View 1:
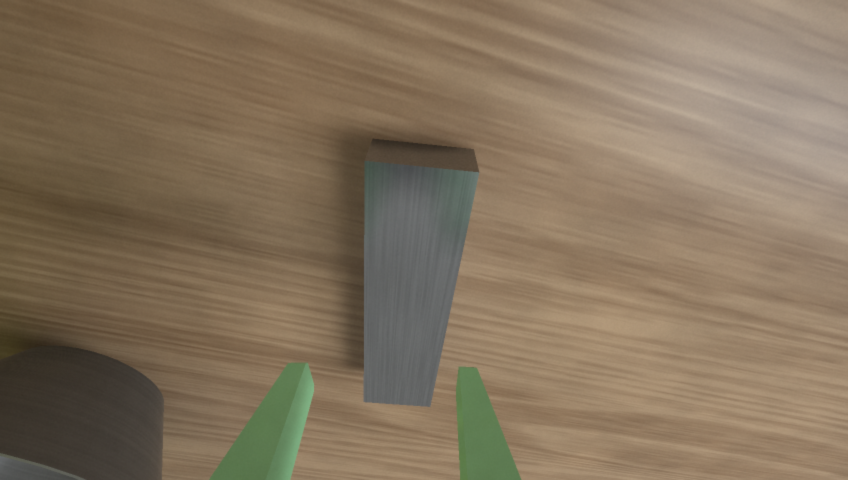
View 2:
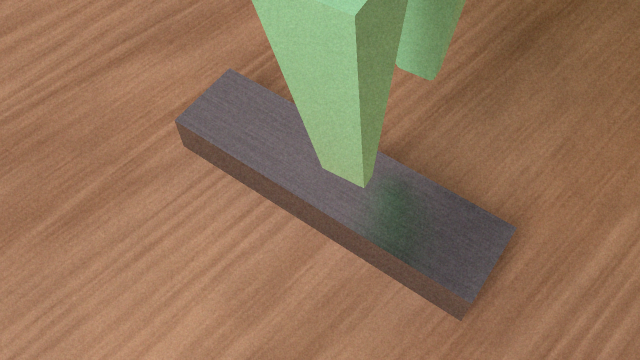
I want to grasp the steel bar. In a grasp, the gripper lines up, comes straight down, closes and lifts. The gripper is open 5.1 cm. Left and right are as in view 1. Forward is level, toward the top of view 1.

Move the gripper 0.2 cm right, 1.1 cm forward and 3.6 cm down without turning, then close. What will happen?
The fingers miss it, and close on air.
